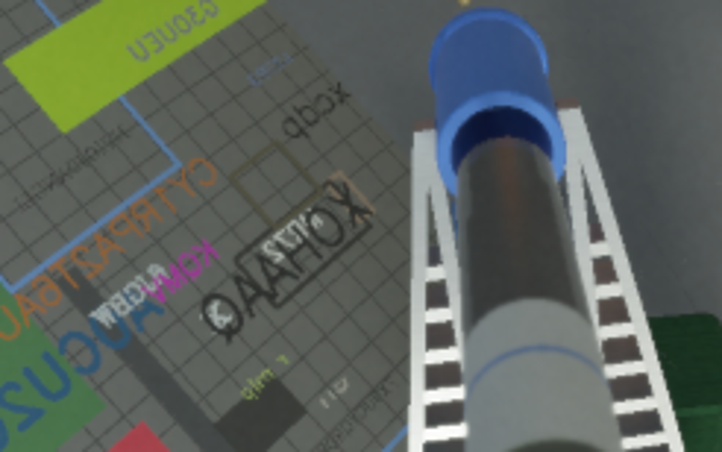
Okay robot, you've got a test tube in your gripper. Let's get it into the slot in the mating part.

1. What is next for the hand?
It's lined up and straight, so guide it straight in.
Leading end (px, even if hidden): [505, 182]
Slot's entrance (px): [501, 154]
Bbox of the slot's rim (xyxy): [450, 105, 553, 202]
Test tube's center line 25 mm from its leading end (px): [515, 248]
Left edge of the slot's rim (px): [450, 162]
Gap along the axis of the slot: 13 mm
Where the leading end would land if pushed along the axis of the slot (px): [501, 154]
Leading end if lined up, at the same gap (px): [505, 182]
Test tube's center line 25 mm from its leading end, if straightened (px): [515, 248]
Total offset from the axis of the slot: 0 mm
